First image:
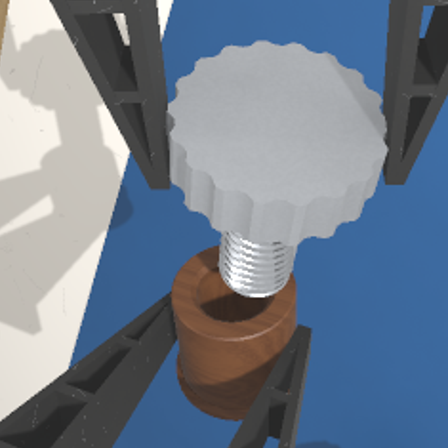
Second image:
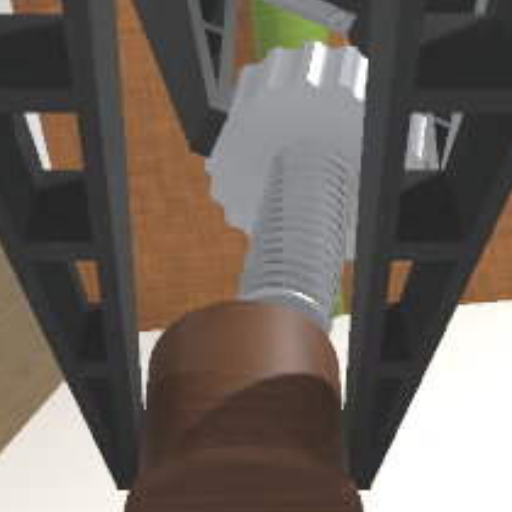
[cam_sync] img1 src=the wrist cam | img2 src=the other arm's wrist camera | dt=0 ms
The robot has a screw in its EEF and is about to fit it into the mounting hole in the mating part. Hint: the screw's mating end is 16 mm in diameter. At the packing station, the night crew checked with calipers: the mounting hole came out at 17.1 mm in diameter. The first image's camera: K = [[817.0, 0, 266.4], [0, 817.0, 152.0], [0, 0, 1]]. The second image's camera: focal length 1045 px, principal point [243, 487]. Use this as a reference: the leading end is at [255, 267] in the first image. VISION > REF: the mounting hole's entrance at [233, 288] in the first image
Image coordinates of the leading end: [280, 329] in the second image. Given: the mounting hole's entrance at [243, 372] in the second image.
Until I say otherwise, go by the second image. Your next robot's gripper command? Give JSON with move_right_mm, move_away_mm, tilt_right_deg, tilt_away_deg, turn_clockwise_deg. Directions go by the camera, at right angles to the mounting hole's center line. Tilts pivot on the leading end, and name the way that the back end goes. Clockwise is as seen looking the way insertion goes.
{"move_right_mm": -5.7, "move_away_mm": 0.1, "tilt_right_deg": -10, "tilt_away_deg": 5, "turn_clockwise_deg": 0}

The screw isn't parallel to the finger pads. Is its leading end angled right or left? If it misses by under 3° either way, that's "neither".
Left
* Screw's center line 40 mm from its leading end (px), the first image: [275, 145]
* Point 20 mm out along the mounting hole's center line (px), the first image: [228, 226]
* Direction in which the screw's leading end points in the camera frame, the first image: [-0.10, 0.65, 0.75]
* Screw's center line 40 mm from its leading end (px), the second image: [314, 167]
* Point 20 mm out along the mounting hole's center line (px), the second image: [243, 287]
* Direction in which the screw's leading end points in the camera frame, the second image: [-0.17, 0.80, -0.57]
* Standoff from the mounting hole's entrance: 9.5 mm
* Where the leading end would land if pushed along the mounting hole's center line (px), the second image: [282, 371]
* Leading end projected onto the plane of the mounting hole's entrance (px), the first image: [256, 295]

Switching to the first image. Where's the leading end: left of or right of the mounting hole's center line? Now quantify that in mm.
Right, 5.0 mm

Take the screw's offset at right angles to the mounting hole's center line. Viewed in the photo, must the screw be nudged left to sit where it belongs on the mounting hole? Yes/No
Yes

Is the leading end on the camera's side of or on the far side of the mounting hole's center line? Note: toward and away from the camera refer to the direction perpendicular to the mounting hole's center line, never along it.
Camera's side
